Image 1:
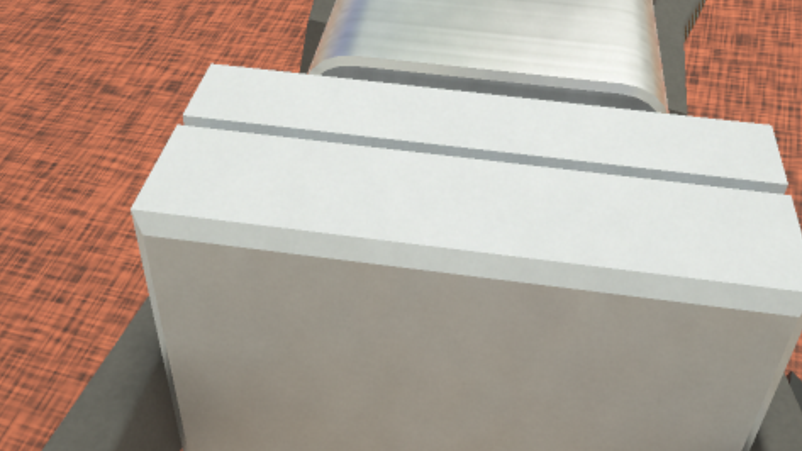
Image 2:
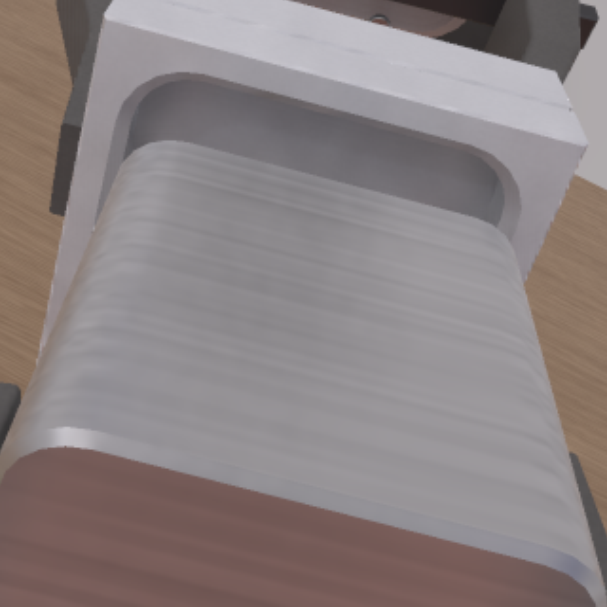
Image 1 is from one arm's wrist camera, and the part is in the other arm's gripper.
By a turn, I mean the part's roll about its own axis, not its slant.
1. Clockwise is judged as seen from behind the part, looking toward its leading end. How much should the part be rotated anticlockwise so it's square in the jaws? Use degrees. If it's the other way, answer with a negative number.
10

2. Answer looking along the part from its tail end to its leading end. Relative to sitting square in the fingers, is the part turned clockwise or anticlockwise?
clockwise
